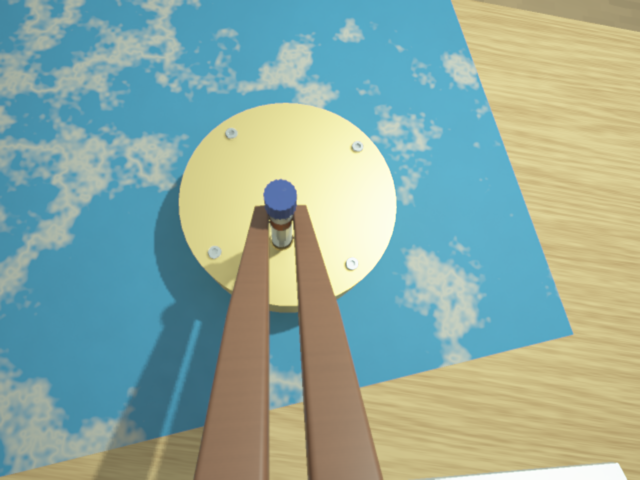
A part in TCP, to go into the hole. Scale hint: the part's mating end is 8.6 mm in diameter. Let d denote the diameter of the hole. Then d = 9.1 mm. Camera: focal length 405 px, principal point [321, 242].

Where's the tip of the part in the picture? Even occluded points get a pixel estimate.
[281, 237]
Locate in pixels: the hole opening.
[281, 239]
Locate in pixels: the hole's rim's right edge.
[291, 239]
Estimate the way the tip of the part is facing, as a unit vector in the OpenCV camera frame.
[-0.09, 0.26, 0.96]
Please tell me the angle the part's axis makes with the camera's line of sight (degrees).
16
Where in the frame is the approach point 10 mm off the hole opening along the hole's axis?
[281, 232]
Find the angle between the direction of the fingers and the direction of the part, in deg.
62
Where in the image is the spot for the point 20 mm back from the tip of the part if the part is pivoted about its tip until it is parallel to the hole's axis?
[281, 223]
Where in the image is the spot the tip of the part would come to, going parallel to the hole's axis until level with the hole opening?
[281, 241]
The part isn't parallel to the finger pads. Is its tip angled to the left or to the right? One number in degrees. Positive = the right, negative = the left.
0
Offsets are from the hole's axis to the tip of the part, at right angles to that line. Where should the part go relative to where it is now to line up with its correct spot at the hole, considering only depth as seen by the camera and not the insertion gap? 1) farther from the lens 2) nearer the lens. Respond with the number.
1
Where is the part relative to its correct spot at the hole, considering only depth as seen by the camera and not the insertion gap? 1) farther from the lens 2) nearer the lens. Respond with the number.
2
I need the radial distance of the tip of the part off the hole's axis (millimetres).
1.0
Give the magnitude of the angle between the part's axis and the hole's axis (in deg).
0
